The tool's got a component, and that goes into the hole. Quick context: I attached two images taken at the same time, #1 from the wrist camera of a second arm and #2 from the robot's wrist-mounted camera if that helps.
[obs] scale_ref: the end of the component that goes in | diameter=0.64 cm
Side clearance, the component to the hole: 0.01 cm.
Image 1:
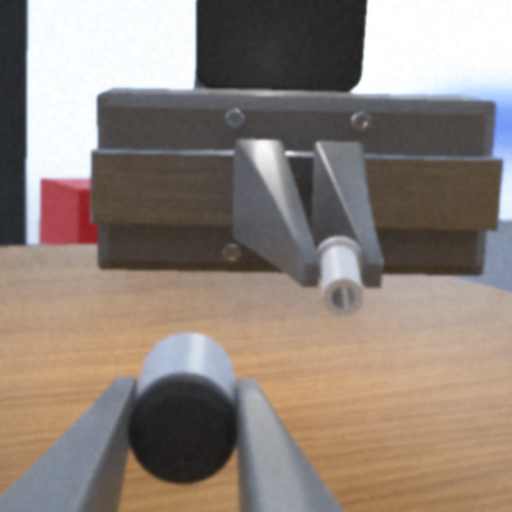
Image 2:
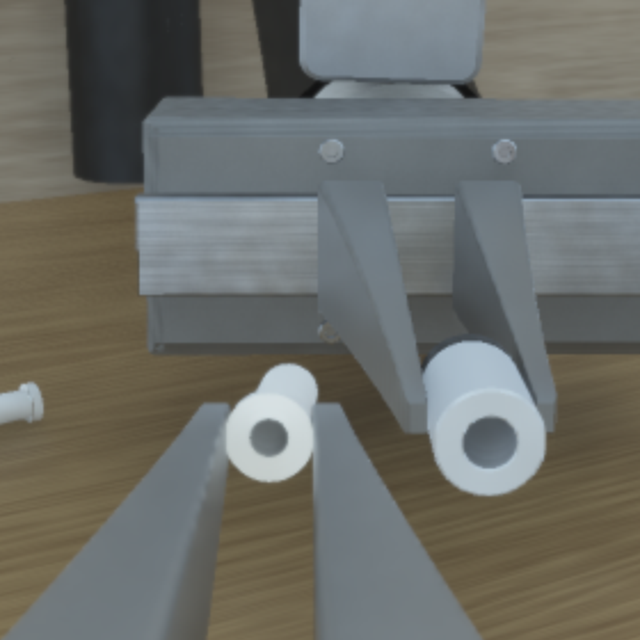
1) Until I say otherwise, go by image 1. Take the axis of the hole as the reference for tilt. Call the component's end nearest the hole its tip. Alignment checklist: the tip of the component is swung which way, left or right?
left
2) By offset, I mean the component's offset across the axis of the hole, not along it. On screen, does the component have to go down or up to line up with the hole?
Down
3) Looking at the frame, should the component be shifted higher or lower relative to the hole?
Lower
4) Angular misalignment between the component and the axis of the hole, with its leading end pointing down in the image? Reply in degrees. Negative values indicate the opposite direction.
6
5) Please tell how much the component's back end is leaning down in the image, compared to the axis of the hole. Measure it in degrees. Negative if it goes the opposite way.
-6
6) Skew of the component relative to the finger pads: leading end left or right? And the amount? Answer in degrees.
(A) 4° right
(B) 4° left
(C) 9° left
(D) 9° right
B
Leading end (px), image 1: (343, 297)
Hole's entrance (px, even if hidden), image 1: (187, 377)
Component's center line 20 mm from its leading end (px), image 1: (338, 262)
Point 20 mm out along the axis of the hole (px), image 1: (191, 343)
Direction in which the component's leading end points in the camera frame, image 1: [-0.05, 0.31, -0.95]
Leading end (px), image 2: (288, 392)
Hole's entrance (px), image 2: (490, 443)
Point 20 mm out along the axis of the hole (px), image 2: (513, 506)
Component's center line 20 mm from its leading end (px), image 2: (270, 434)
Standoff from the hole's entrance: 0.0113 m
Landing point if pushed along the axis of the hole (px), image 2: (289, 363)
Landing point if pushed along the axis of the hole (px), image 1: (352, 313)
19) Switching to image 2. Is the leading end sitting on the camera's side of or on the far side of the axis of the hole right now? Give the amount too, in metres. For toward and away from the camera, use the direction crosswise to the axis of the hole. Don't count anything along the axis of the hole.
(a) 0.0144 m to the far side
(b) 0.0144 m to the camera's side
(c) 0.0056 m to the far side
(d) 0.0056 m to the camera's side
b
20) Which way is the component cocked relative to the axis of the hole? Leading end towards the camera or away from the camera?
Away
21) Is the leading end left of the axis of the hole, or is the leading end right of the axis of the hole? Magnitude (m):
Left, 0.0217 m
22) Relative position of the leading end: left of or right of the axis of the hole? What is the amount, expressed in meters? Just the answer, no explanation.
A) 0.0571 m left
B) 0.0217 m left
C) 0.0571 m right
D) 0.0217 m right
B
